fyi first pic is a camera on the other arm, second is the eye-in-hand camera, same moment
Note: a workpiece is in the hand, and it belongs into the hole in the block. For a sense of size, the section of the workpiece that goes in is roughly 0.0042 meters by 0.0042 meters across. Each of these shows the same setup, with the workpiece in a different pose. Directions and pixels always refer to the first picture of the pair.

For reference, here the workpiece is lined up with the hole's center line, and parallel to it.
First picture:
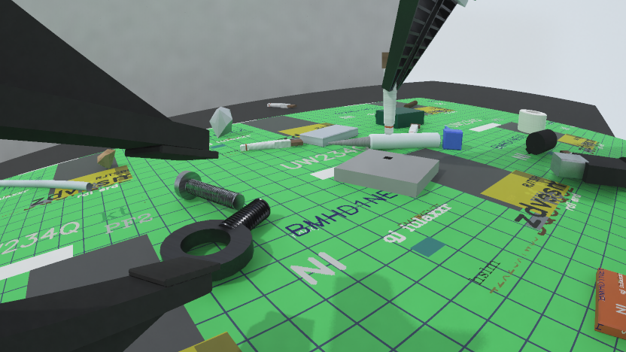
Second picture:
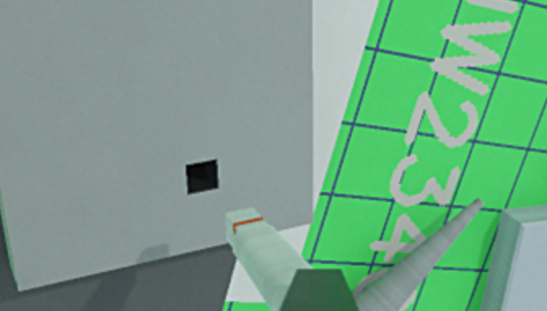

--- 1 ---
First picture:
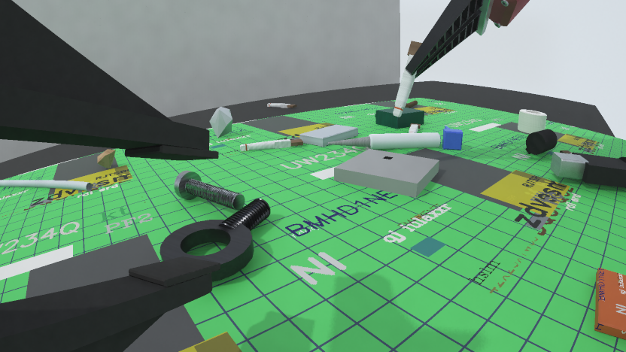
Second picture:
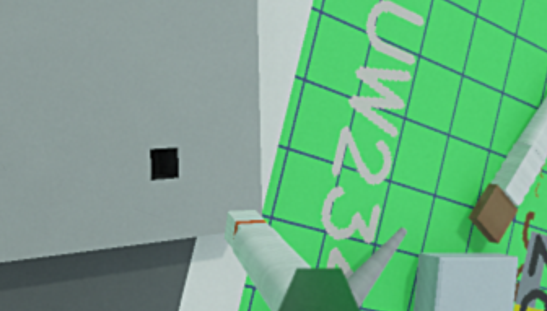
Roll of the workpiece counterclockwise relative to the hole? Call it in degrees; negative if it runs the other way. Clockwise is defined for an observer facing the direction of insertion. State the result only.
0
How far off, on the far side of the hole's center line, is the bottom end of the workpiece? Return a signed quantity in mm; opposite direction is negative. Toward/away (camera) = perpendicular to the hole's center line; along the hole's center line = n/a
+5.0
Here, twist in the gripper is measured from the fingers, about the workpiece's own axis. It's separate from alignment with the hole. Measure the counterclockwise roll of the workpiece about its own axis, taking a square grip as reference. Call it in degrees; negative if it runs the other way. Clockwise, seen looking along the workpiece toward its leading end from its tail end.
-10
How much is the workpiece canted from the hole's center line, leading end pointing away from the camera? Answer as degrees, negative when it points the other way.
-14
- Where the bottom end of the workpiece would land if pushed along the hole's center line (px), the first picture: (394, 155)
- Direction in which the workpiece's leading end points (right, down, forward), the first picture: [-0.30, 0.94, 0.18]
